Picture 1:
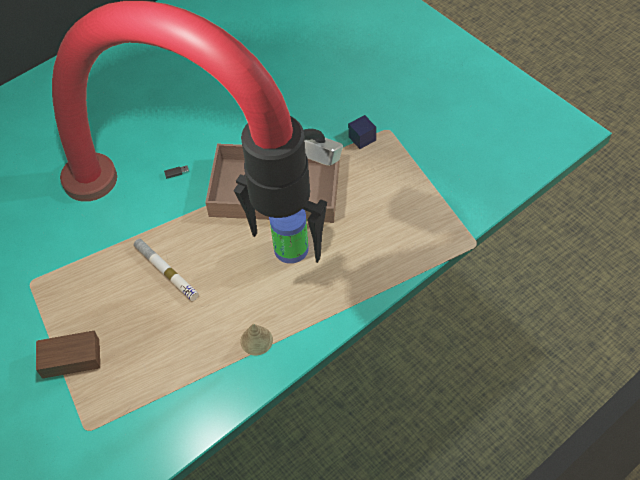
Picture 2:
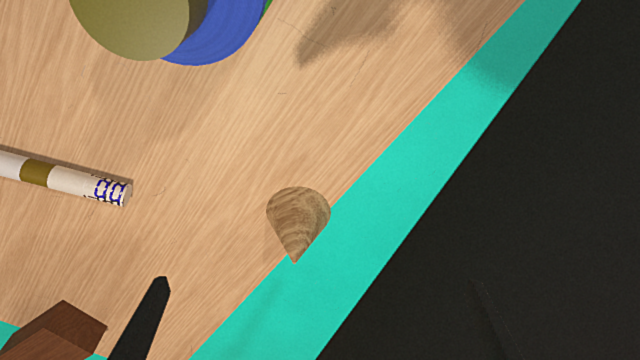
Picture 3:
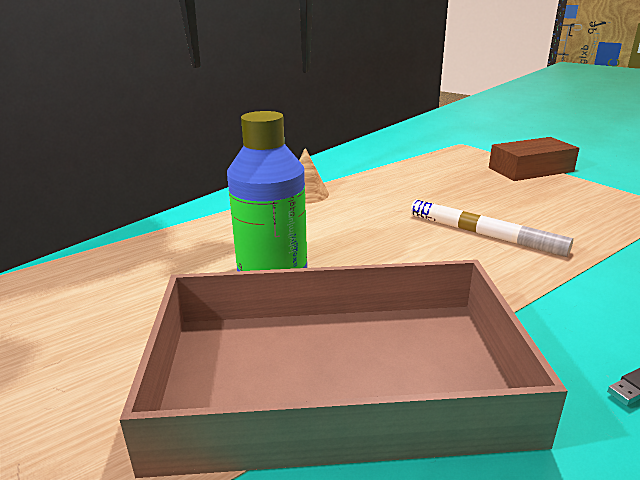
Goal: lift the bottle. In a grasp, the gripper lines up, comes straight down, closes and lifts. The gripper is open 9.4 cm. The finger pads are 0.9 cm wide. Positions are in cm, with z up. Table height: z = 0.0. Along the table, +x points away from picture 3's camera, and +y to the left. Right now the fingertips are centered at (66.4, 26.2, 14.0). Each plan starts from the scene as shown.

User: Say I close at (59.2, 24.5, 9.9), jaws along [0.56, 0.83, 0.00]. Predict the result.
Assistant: It slips out of the fingers as they lift.

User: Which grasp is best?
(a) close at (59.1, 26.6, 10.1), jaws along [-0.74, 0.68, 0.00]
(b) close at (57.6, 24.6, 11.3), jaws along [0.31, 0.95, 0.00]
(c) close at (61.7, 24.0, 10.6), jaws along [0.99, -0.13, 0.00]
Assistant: (b)

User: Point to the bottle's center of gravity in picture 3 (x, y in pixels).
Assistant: (268, 215)

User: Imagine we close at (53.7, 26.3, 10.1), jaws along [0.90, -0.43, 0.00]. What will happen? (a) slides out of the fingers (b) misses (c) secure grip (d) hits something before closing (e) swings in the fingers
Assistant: d

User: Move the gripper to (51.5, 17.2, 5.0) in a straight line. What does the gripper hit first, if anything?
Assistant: The bottle
